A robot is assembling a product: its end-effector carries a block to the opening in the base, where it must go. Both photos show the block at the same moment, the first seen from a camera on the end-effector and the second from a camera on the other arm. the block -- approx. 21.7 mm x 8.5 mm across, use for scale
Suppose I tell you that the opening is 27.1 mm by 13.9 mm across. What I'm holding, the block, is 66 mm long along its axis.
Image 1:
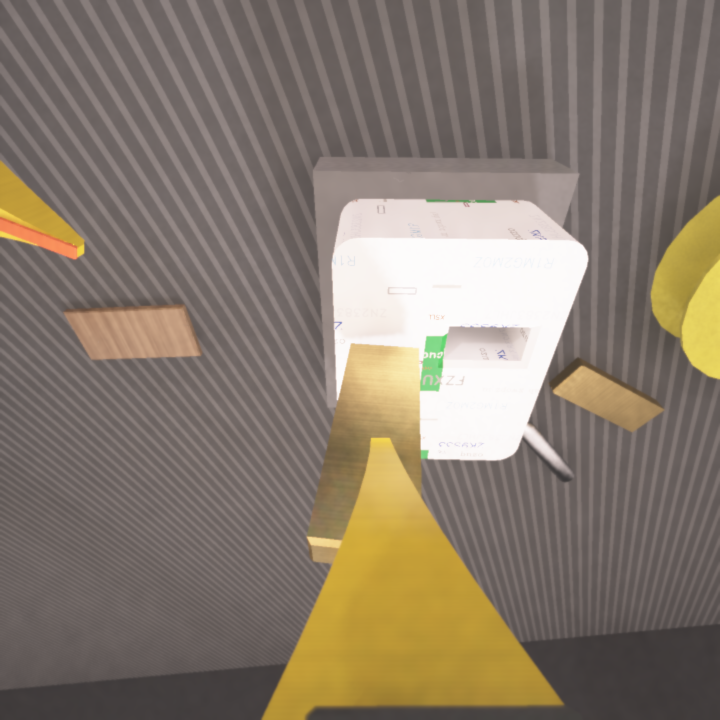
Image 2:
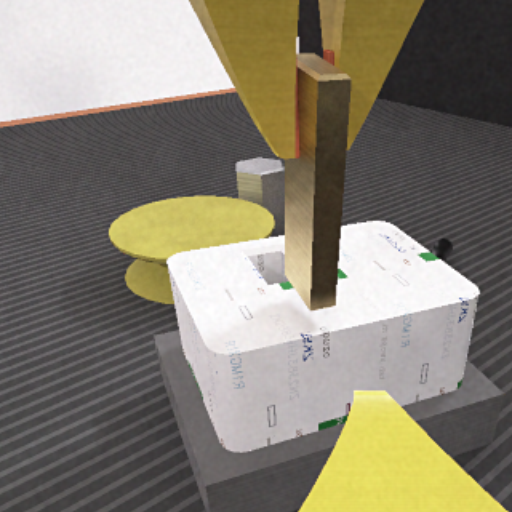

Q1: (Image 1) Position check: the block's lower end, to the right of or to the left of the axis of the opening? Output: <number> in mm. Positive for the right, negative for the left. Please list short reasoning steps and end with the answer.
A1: Leading end at (384, 354), opening at (487, 347)
Gap along the axis ≈ 5.3 mm
Pushed straight in, it lands at (383, 344)
Its miss has a component of 100.3 px to the left
Scale that way ≈ 3.05 px/mm
Offset = 100.3 / 3.05 = 32.9 mm
So: -32.9
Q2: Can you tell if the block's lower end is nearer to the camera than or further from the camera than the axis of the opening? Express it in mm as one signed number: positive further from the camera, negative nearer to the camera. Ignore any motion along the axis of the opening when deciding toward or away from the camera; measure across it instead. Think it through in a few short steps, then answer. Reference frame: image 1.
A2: Image 1: leading end at (384, 354), opening at (487, 347)
Image 2: leading end at (309, 292), opening at (275, 262)
Let g be the gap along the axis, d the offset away from image 1's camera, and s the offset to the right in image 1
s ≈ -32.9 mm
In image 1 it looks -9.8 mm out along the axis: 0.63 g + 0.77 d + 0.15 s = -9.8
In image 2 it looks -9.6 mm out along the axis: 0.9 g + 0.25 d + 0.35 s = -9.6
Solving: g = 5.0 mm, d = -10.4 mm
So: -10.4
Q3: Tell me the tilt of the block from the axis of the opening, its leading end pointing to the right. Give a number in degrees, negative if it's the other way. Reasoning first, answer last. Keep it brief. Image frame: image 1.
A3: Leading end at (384, 354)
30 mm back along its center line: (377, 422)
If it were straight, that would be at (387, 422)
The difference has a component of 10.1 px to the left
At about 3.75 px/mm, that's 10.1 / 3.75 = 2.7 mm
Its tail end leans asin(2.7 / 30) = 5° that way, so its leading end points to the right
So: +5
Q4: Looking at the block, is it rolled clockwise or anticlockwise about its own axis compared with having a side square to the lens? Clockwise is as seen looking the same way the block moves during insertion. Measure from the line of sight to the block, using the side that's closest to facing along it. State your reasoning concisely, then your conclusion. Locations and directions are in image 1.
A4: Across its leading end, its midline runs from (354, 352) to (415, 356)
Square to the camera, that would run from (354, 351) to (414, 357)
So it's rolled about 2° anticlockwise
So: Anticlockwise
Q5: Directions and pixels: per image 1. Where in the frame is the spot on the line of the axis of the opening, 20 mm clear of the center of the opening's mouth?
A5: (503, 387)
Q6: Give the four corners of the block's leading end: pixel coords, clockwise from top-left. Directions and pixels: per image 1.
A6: (354, 343), (416, 348), (414, 364), (354, 360)
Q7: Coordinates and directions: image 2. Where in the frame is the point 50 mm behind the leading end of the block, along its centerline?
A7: (314, 130)
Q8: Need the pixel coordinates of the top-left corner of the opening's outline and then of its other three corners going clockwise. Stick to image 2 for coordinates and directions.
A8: (246, 251), (280, 245), (306, 275), (269, 282)
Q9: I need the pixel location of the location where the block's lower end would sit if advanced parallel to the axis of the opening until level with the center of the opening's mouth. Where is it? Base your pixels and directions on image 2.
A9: (309, 306)
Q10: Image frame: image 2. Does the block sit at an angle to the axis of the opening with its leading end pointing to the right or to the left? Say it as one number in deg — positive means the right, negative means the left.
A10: -2
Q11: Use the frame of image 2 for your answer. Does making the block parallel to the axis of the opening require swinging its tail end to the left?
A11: Yes
